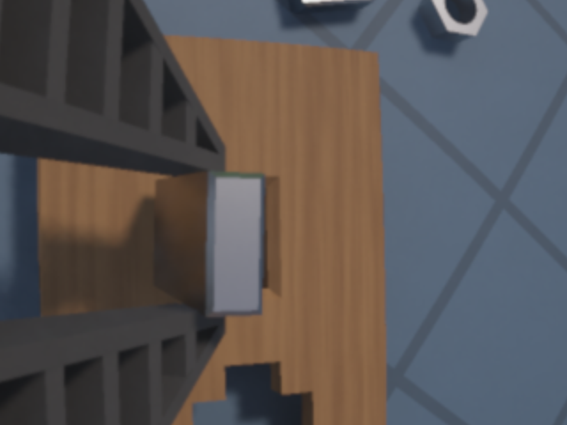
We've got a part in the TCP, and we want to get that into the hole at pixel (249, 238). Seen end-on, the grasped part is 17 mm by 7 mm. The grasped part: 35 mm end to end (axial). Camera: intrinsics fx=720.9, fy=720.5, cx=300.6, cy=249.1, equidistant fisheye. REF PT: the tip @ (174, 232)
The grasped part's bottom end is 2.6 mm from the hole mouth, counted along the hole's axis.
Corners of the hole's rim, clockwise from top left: (227, 186), (269, 186), (272, 289), (229, 290)
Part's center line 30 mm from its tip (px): (225, 242)
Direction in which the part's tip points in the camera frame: [-0.38, -0.06, 0.92]
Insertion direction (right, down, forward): [-0.38, 0.00, 0.93]
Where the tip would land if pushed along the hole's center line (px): (170, 233)
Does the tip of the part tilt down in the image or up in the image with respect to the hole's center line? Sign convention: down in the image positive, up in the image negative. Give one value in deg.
-4
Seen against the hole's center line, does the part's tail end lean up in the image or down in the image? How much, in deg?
Down, 4°
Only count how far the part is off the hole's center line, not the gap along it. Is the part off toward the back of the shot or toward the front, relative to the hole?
Toward the front
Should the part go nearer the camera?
No
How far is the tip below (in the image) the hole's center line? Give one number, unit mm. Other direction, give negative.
-1.9
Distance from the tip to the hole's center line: 13.9 mm
